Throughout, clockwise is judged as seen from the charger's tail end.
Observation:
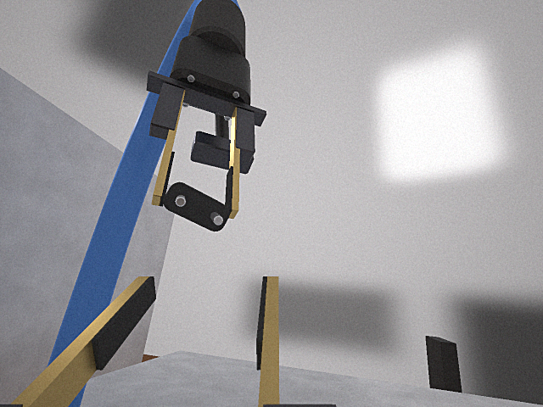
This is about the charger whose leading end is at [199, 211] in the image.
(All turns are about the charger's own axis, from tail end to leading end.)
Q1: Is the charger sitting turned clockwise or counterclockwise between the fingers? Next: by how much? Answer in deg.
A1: 17° counterclockwise

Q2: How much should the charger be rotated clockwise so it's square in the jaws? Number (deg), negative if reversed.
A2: 17
